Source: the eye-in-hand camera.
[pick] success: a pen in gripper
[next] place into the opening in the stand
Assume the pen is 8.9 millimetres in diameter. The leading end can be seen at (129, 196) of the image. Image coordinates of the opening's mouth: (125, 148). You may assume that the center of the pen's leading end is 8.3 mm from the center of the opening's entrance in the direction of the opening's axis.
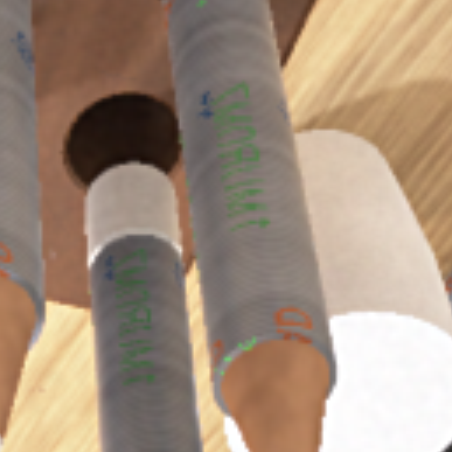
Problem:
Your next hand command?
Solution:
It's lined up and straight, so push it straight in.
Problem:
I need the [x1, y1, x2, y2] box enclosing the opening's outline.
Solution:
[67, 96, 183, 197]
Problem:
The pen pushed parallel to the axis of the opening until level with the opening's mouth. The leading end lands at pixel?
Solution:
(125, 145)
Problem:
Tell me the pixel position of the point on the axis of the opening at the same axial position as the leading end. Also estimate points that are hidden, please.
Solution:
(129, 200)
